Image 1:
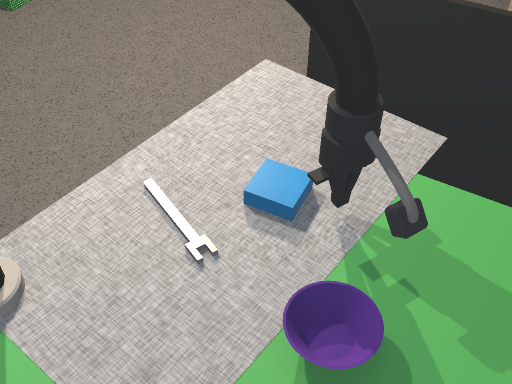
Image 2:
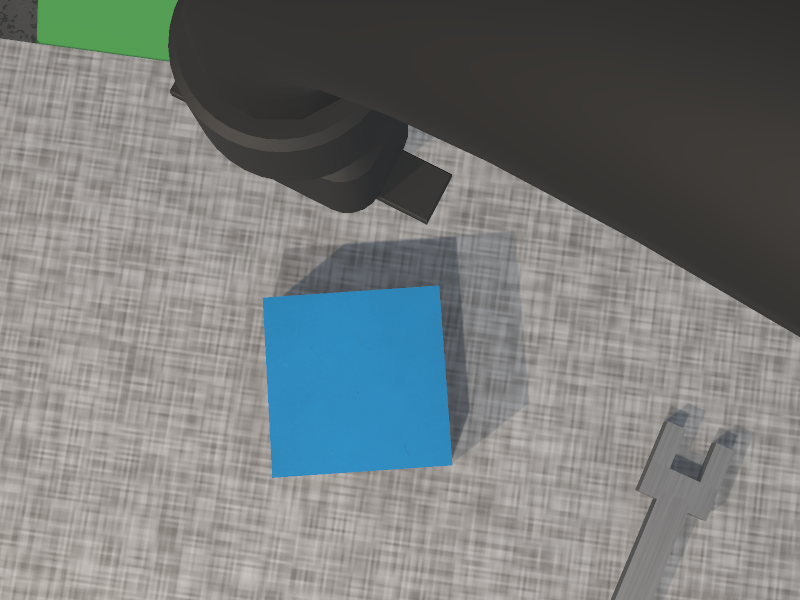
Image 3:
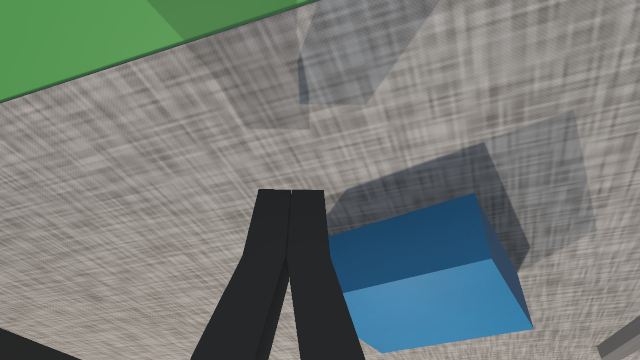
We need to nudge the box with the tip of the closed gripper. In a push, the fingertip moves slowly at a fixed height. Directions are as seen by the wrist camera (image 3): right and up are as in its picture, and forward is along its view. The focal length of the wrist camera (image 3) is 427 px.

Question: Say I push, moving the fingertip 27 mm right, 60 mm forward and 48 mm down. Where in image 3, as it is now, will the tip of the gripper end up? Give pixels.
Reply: (358, 302)

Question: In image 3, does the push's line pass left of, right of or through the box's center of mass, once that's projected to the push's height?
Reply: Left of it

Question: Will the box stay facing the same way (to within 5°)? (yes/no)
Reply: no

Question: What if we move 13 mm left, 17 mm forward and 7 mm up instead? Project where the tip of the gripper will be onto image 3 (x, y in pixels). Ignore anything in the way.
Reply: (259, 181)

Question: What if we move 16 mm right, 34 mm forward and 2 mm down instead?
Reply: (337, 204)
